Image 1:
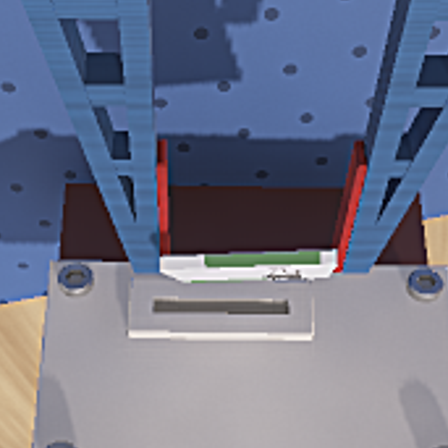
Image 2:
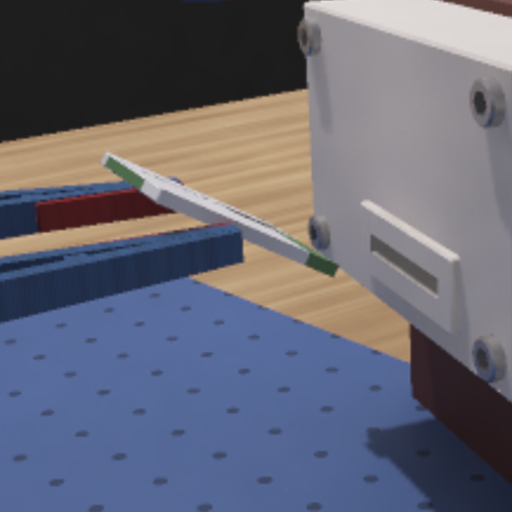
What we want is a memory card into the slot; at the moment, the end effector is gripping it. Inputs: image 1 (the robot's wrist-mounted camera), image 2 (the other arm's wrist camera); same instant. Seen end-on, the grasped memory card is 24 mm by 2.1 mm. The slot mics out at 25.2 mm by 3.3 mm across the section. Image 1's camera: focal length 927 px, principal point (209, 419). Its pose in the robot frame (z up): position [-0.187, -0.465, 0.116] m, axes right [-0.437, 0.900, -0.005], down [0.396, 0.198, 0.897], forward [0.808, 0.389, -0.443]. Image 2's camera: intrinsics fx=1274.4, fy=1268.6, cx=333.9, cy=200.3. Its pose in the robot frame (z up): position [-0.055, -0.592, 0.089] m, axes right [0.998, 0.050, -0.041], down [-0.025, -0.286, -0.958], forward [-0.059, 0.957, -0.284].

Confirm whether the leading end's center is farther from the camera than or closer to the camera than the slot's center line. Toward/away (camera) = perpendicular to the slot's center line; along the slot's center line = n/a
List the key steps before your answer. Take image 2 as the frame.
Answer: Image 2: leading end at (301, 249), slot at (402, 264)
Image 1: leading end at (256, 274), slot at (221, 306)
Let g be the gap along the axis, d the offset away from image 2's camera, and s the offset downward in image 2
s ≈ -5.0 mm
In image 2 it looks 15.3 mm out along the axis: 0.92 g + 0.39 d + 0.01 s = 15.3
In image 1 it looks 5.7 mm across the axis (right is positive): 0.92 d - 0.39 s = 5.7
Solving: g = 15.0 mm, d = 4.1 mm
Answer: Farther

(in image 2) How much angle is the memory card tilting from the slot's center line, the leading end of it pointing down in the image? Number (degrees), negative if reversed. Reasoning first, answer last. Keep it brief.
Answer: Leading end at (301, 249)
30 mm back along its center line: (140, 180)
If it were straight, that would be at (114, 281)
The difference has a component of 92.5 px up in the image
At about 6.72 px/mm, that's 92.5 / 6.72 = 13.8 mm
Its rear end leans asin(13.8 / 30) = 27° that way, so its leading end points down in the image
Answer: 27

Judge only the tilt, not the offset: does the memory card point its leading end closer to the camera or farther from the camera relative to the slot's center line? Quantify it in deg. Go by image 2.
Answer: Farther, 18°

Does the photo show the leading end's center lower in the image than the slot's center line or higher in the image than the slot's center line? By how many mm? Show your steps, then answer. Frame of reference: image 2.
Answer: Leading end at (301, 249), slot at (402, 264)
Gap along the axis ≈ 14.9 mm
Pushed straight in, it lands at (387, 235)
Its miss has a component of 31.1 px up in the image
Scale that way ≈ 6.2 px/mm
Offset = 31.1 / 6.2 = 5.0 mm
Answer: Higher, 5.0 mm
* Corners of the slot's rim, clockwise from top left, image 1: (153, 297), (288, 299), (289, 314), (152, 312)
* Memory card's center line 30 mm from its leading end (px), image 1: (248, 261)
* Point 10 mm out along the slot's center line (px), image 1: (222, 274)
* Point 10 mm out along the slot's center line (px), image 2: (344, 274)
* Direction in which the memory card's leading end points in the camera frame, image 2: [0.77, 0.36, 0.53]
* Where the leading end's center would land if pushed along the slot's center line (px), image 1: (251, 321)

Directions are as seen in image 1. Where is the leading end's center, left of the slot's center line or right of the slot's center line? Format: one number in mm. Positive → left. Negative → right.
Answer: -5.8

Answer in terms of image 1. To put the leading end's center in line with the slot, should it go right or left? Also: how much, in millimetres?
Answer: Left, 5.8 mm
